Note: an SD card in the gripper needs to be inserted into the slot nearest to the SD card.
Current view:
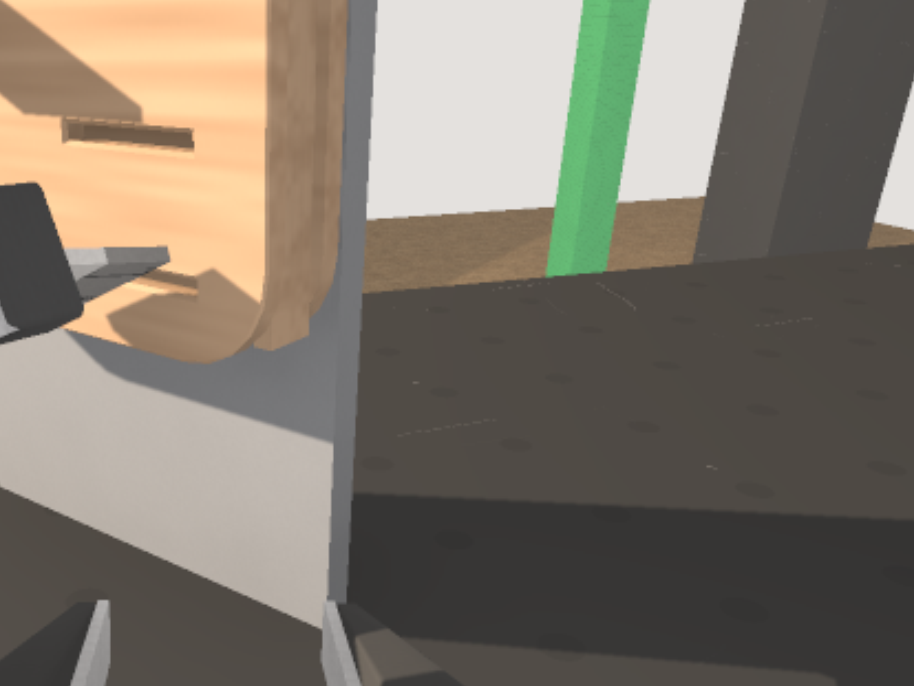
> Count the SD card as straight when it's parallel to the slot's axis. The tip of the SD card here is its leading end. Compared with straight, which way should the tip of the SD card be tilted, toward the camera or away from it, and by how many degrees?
Away from the camera, 1.7°
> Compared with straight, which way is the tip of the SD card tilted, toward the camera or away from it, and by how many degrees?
Toward the camera, 1.7°
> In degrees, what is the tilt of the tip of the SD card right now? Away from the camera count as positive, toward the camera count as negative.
-1.7°
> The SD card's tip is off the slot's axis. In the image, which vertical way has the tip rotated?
Down
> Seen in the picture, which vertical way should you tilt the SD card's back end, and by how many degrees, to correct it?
Down, 9.7°
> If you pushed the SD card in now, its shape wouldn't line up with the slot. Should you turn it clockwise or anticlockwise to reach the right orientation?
Turn it clockwise.
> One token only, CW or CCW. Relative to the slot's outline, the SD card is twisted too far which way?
CCW
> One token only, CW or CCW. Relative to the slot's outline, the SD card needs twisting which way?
CW
